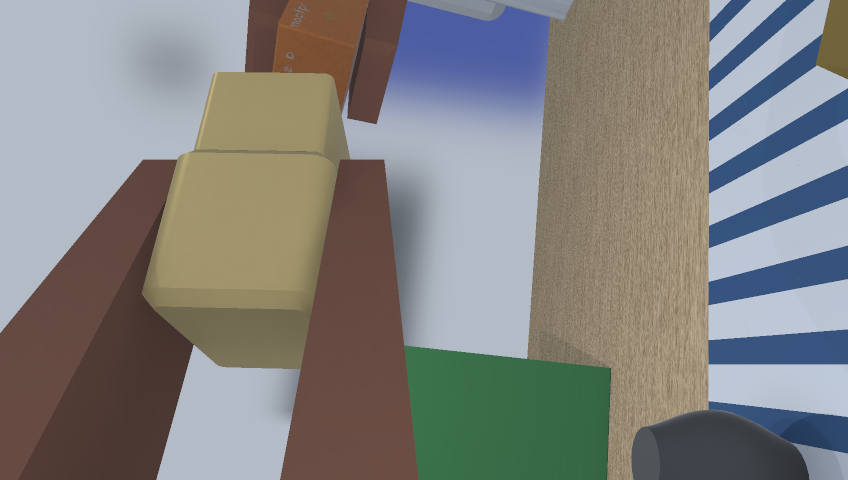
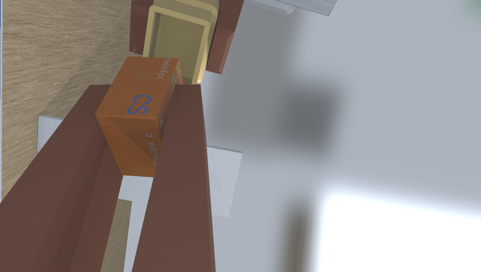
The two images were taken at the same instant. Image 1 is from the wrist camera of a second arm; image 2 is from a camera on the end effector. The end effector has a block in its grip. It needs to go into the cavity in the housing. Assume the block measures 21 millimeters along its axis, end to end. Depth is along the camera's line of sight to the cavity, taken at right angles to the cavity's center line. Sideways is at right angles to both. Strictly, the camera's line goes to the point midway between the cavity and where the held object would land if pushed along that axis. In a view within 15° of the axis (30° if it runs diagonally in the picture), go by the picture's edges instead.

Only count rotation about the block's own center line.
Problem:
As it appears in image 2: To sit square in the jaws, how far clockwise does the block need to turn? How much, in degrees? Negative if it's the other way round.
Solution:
1
